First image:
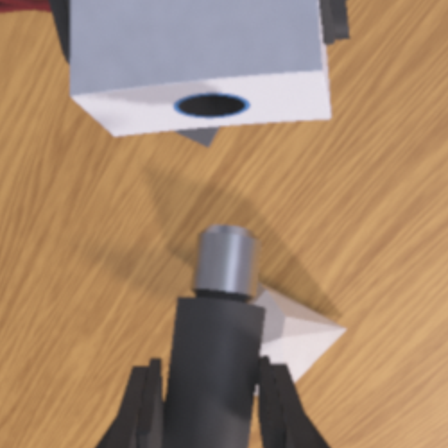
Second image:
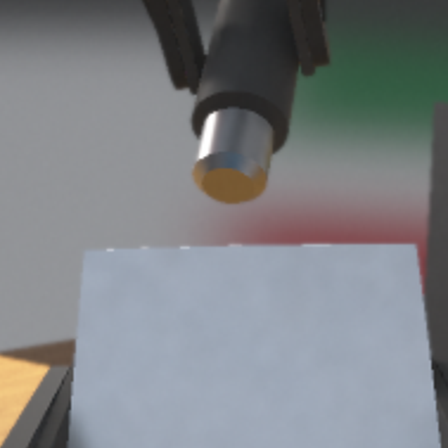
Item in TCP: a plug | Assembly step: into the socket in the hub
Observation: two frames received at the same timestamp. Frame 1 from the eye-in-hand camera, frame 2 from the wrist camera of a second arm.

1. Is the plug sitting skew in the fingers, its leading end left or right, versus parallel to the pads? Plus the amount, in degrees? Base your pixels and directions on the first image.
right, 8°
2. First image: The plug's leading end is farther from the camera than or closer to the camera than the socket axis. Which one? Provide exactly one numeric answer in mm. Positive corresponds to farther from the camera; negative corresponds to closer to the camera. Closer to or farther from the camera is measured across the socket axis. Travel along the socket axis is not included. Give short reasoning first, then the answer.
The first image: leading end at [230, 229], socket at [211, 106]
The second image: leading end at [228, 186], socket at [245, 301]
Let g be the gap along the axis, d the offset away from the first image's camera, and s the offset to the right in the first image
s ≈ 2.8 mm
In the first image it looks 23.2 mm out along the axis: 0.94 g + 0.35 d = 23.2
In the second image it looks 18.7 mm out along the axis: 0.81 g - 0.58 d - 0.11 s = 18.7
Solving: g = 24.3 mm, d = 1.1 mm
Final answer: +1.1
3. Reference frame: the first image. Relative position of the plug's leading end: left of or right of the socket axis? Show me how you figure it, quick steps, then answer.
Leading end at [230, 229], socket at [211, 106]
Gap along the axis ≈ 24.4 mm
Pushed straight in, it lands at [226, 107]
Its miss has a component of 14.5 px right
Scale that way ≈ 5.25 px/mm
Offset = 14.5 / 5.25 = 2.8 mm
Final answer: right
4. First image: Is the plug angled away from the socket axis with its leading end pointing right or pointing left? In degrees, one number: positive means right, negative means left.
+8
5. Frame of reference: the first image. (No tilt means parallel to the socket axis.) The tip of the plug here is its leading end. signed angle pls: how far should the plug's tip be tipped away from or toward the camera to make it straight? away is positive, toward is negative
+2°
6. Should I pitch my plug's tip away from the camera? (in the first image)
Yes.
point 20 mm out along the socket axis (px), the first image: [214, 205]
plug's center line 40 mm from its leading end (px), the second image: [258, 32]
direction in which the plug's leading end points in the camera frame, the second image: [-0.16, 0.88, -0.45]
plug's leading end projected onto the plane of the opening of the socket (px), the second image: [228, 307]
